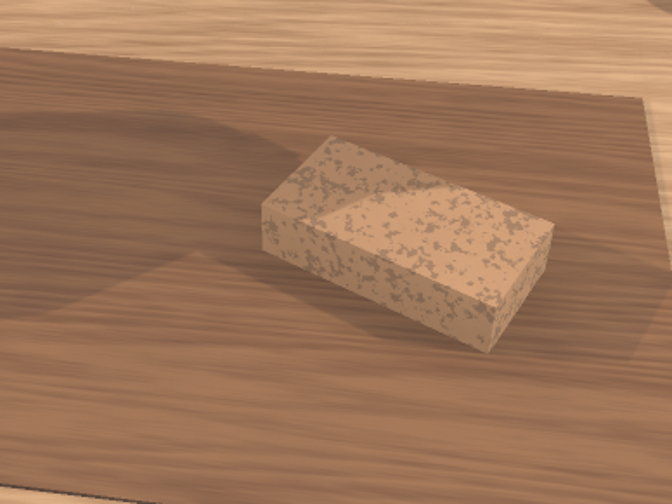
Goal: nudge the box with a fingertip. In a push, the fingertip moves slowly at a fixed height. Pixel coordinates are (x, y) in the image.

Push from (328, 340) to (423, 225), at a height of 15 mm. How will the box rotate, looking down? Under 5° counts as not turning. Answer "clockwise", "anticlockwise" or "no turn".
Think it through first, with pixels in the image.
In the image, it goes mostly up.
The center of mass is at (404, 237). Projected to the push's height, it's at (404, 232).
The push's line passes right of the center of mass.
Pushing up, right of the center of mass, turns it counterclockwise.
Answer: anticlockwise
